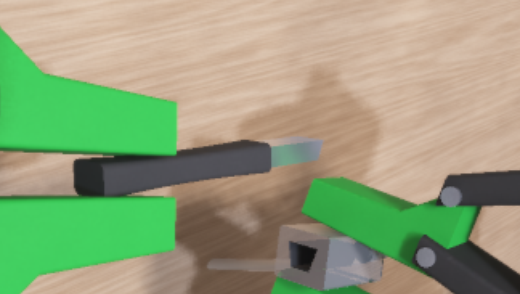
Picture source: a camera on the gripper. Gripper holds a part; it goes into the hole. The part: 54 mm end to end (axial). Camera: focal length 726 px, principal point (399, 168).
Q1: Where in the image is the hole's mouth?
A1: (301, 257)
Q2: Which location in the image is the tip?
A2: (310, 148)
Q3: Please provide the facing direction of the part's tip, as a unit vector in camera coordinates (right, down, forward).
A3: [0.59, -0.12, 0.80]
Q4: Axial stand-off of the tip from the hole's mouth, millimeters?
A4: 8 mm
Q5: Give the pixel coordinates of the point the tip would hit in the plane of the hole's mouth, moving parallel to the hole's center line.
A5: (335, 149)
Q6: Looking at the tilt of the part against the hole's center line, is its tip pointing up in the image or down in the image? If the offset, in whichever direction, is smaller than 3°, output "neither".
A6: Up
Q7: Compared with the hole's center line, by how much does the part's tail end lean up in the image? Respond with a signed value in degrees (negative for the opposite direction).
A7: -8
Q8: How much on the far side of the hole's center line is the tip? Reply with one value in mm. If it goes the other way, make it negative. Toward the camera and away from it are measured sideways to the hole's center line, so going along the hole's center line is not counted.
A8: -11
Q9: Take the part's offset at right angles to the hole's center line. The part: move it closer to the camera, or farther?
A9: Farther
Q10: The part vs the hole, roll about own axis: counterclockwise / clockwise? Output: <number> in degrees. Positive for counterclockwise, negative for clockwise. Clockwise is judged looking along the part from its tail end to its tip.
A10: 1
